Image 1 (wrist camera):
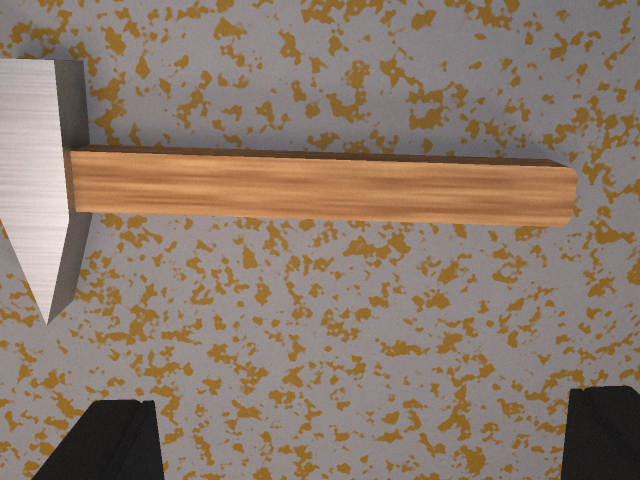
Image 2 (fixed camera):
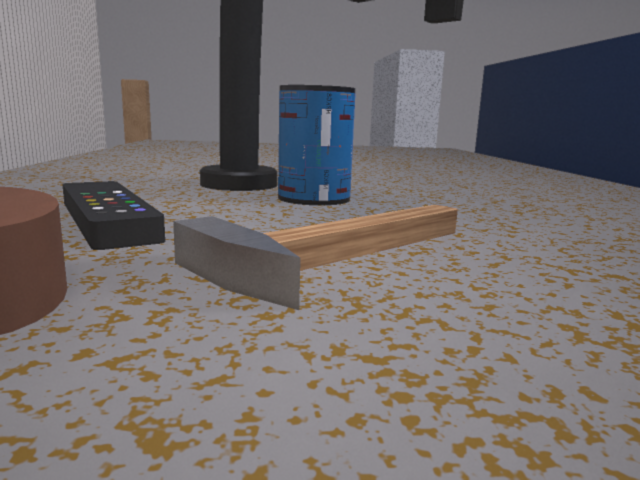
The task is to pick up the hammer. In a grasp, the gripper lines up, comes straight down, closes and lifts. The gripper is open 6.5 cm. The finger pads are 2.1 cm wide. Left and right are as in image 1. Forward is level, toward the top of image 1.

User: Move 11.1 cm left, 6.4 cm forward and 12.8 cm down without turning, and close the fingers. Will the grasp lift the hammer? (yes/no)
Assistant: yes

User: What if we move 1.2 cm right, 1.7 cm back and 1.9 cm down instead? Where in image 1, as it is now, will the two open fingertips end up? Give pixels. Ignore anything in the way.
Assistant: (254, 463) and (575, 455)

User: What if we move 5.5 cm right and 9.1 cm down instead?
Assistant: (412, 267) and (620, 261)
